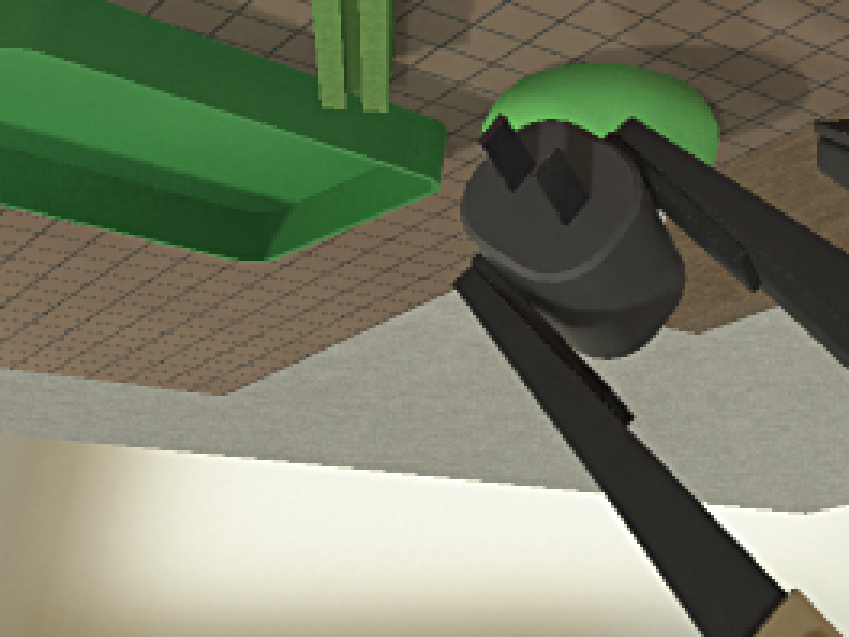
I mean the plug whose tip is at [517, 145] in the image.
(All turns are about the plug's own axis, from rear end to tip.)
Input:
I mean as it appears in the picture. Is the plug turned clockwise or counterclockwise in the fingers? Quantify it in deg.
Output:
9.5 deg counterclockwise
